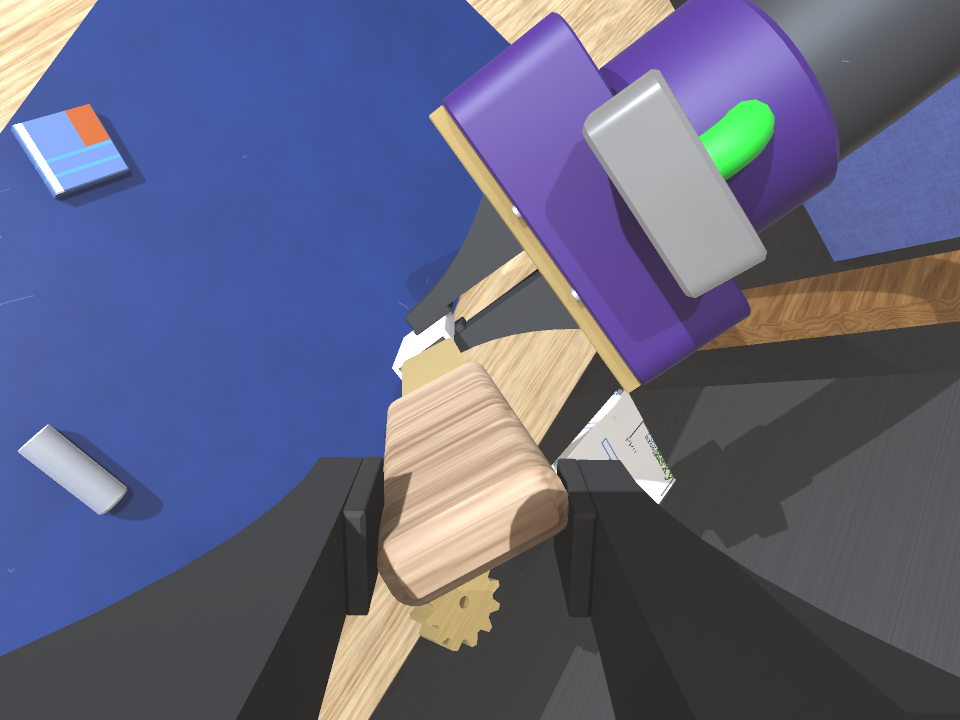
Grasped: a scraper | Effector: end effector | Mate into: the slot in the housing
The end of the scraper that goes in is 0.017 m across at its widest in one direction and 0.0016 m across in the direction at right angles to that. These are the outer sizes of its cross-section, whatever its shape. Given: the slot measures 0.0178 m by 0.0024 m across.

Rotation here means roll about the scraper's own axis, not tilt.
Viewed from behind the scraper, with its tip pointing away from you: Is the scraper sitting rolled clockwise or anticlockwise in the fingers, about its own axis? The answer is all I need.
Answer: anticlockwise
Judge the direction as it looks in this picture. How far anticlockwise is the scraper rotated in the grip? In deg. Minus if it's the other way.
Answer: 28
